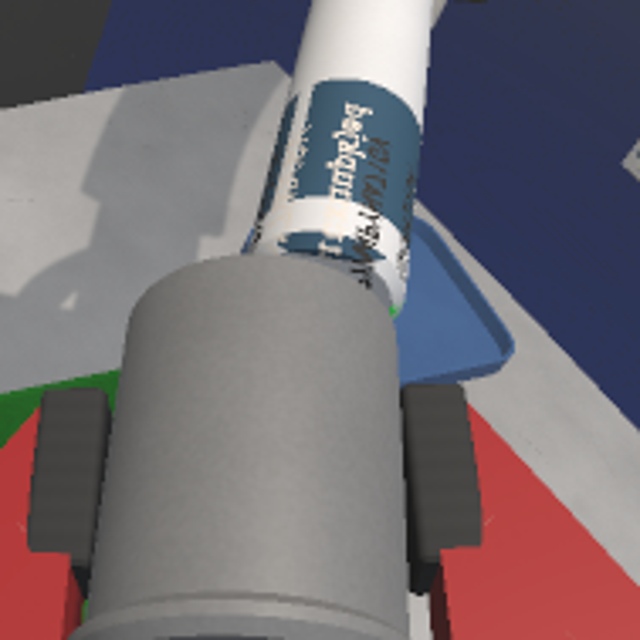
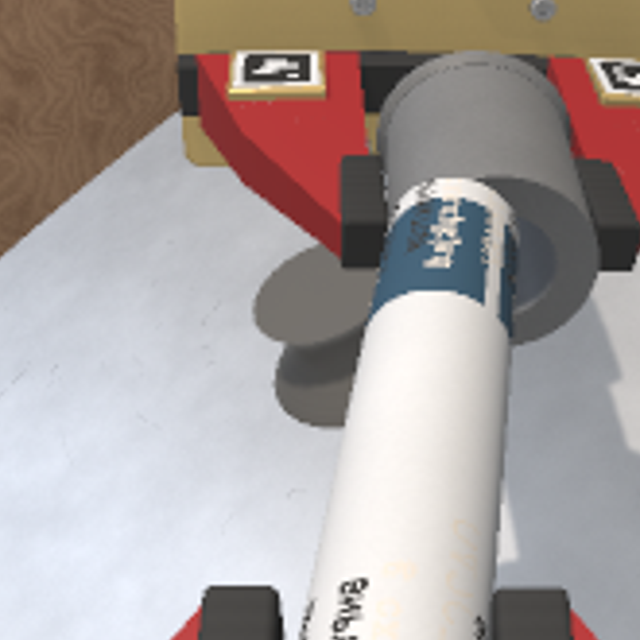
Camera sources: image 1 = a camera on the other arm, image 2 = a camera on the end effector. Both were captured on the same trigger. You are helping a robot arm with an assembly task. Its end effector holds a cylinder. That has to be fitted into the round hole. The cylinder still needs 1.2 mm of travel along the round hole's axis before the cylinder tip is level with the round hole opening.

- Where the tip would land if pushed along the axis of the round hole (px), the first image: x=321, y=306
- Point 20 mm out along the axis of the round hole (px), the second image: x=508, y=352
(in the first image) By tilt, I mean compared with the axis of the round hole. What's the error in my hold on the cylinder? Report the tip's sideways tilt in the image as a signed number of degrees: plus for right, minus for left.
-8°
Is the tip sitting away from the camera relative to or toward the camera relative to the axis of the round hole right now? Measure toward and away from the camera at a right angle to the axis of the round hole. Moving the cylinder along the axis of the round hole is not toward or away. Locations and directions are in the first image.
Toward
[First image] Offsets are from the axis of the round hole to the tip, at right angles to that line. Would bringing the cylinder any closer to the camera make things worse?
Yes
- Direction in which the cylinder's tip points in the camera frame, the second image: [0.13, -0.74, 0.66]
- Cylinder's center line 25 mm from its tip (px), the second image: x=439, y=334
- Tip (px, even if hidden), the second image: x=454, y=228
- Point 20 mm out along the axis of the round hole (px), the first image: x=267, y=221
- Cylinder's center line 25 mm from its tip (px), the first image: x=347, y=150
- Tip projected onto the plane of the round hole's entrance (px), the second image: x=454, y=223
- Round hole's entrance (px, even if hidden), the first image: x=261, y=345
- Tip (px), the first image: x=321, y=297
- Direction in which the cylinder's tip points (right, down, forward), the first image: [-0.18, 0.76, -0.62]
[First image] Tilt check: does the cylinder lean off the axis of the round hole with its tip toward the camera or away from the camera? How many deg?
0 deg
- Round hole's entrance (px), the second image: x=495, y=267
